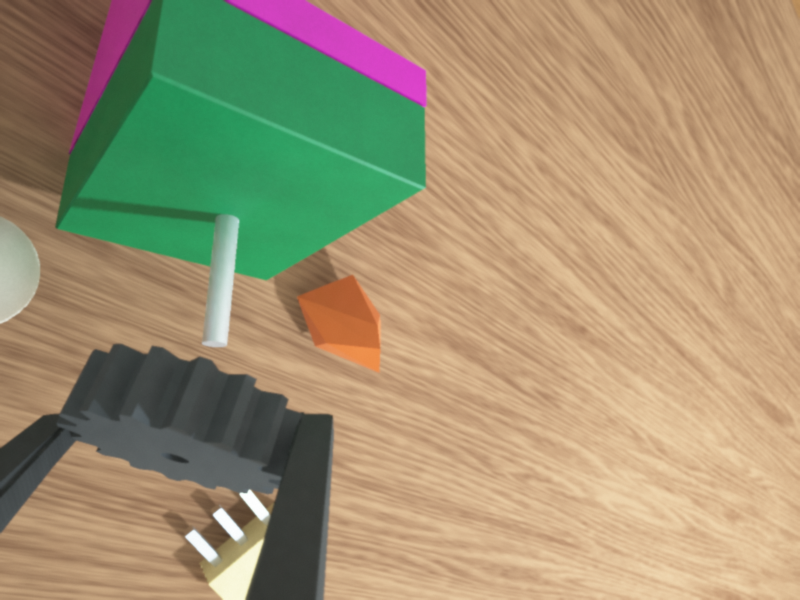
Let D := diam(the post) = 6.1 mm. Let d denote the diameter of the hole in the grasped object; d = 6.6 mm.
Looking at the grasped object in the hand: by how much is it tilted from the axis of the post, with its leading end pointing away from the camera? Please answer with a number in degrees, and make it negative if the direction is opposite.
9
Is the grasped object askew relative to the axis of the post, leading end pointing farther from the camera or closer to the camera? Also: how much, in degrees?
9° farther
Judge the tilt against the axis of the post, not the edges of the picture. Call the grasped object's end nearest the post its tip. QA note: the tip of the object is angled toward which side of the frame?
Right
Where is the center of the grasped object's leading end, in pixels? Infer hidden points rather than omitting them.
[199, 397]
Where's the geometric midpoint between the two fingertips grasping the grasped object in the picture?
[192, 421]
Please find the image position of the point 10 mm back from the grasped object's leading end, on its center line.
[183, 436]
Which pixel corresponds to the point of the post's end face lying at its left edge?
[201, 343]
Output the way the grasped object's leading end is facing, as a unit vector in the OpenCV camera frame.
[0.19, -0.83, 0.52]
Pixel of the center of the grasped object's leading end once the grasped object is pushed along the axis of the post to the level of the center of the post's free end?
[205, 339]
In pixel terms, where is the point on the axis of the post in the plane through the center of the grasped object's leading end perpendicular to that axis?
[208, 399]
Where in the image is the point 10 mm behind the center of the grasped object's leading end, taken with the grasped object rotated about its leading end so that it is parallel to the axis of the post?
[194, 439]
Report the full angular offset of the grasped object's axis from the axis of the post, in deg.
17
